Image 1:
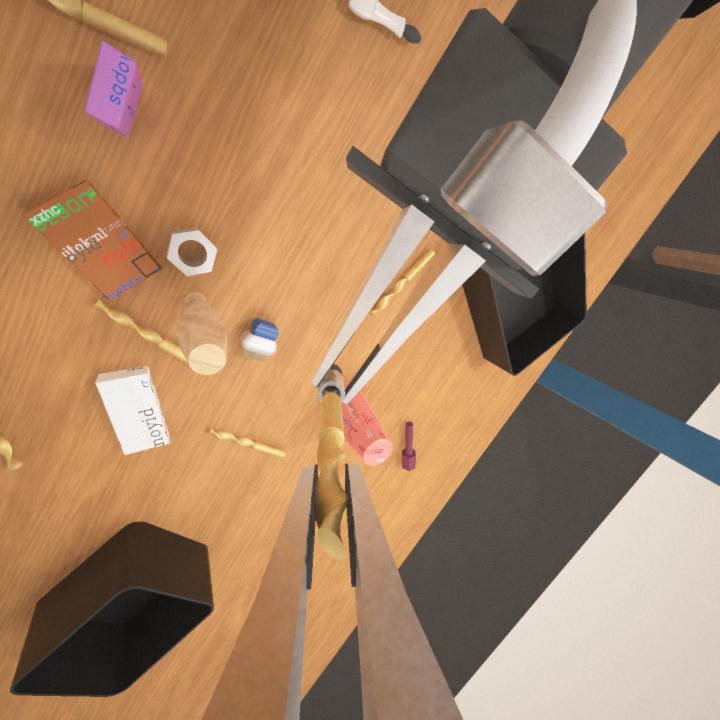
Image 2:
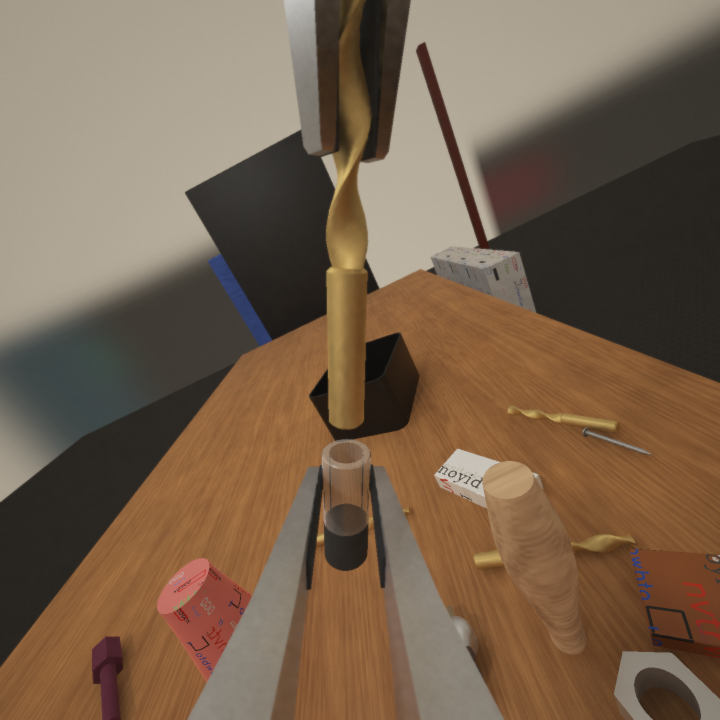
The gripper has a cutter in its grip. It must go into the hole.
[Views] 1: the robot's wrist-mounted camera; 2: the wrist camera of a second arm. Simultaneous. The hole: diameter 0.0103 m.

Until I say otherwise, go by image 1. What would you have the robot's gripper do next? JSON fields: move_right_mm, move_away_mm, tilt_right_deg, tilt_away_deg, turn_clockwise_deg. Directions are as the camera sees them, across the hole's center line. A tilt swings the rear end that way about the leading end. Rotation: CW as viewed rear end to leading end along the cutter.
{"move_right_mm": 0.0, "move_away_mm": -0.1, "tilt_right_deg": 0, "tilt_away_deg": 0, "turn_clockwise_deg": 0}
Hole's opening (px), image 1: (331, 394)
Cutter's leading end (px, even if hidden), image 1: (331, 401)
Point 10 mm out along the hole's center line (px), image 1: (331, 401)
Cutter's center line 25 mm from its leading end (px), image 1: (331, 421)
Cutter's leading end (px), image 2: (346, 422)
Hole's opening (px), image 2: (346, 452)
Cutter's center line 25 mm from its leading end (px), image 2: (346, 338)
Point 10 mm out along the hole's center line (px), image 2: (346, 423)
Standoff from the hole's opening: 10 mm
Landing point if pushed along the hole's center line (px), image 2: (346, 452)
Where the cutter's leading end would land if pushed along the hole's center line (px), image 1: (331, 394)
